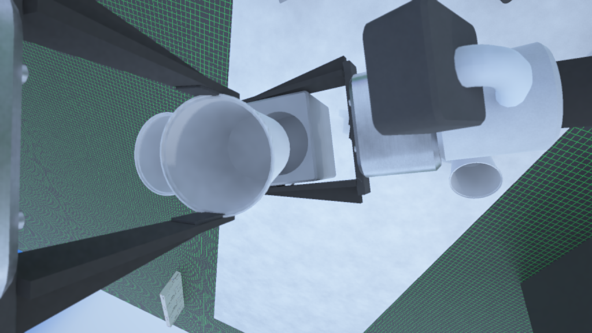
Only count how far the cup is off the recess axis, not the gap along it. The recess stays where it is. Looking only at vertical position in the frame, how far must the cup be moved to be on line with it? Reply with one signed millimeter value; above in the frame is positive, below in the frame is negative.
+5.9 mm

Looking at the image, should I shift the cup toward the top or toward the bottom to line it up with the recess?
Shift it toward the top of the image.

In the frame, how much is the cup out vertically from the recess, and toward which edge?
5.9 mm, toward the bottom edge

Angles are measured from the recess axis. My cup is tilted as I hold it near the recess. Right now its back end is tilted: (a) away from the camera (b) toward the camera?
b

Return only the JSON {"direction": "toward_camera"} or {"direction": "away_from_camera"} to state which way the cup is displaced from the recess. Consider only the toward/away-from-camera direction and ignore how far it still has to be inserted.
{"direction": "away_from_camera"}

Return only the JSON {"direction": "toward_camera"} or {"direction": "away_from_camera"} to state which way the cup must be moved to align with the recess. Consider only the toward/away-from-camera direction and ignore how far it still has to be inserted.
{"direction": "toward_camera"}

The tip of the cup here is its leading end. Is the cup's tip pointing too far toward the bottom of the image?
No
